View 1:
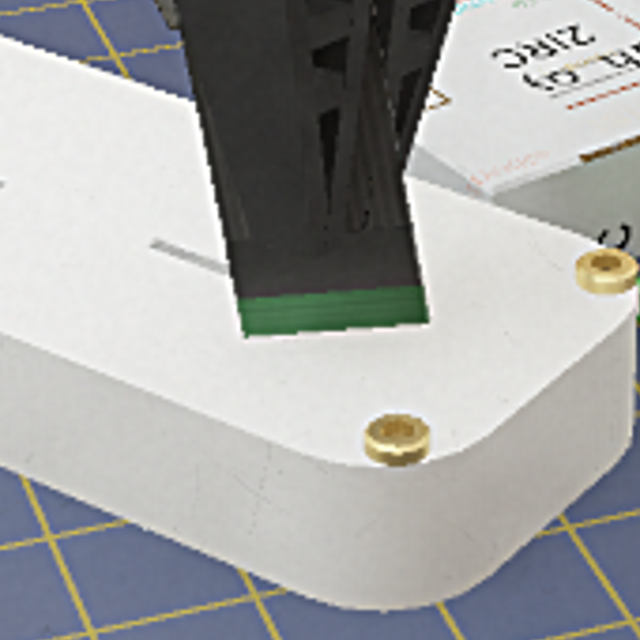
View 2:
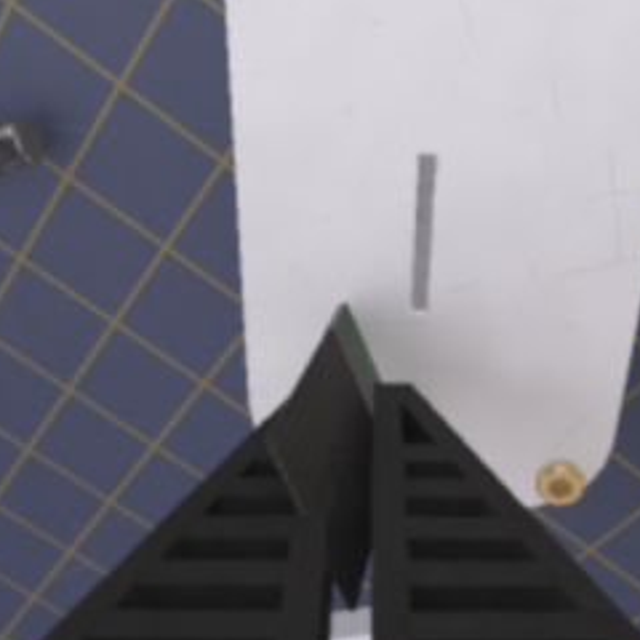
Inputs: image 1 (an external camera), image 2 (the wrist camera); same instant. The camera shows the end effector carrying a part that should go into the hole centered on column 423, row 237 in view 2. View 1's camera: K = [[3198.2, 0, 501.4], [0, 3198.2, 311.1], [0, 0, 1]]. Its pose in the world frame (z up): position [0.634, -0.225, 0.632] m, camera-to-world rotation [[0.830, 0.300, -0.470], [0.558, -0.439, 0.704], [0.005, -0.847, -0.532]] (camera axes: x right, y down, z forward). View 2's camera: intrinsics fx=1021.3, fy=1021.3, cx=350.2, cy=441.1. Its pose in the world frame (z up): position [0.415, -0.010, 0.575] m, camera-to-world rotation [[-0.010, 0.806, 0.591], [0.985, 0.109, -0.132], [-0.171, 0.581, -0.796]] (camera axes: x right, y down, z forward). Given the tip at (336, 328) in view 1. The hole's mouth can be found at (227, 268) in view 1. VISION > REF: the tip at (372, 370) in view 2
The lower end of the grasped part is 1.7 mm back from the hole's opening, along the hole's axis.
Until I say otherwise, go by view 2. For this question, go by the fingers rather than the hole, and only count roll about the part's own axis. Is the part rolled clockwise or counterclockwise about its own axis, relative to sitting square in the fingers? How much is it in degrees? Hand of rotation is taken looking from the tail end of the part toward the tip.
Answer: counterclockwise, 23 degrees

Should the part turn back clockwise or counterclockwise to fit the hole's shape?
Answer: clockwise

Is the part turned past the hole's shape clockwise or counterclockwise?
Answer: counterclockwise

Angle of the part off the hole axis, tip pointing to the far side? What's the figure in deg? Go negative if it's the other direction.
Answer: 11

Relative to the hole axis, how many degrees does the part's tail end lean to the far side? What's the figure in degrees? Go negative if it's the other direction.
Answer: -11

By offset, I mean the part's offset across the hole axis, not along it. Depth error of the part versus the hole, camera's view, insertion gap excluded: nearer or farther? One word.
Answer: farther

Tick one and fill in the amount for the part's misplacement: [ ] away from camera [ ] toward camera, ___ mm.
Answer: Away from camera, 17.5 mm
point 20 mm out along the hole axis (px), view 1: (219, 86)
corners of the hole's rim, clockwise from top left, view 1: (147, 244), (158, 236), (310, 293), (299, 301)
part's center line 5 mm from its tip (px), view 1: (327, 280)
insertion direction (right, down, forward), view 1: [0.00, 0.85, 0.53]
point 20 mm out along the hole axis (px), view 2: (398, 326)
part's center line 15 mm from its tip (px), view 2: (353, 419)
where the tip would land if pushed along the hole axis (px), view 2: (375, 362)
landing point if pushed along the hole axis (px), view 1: (337, 344)

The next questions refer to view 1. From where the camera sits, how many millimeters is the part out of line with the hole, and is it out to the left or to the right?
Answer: 10.1 mm, to the right

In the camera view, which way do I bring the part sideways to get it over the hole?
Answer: To the left

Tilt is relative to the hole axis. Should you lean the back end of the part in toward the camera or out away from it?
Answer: toward
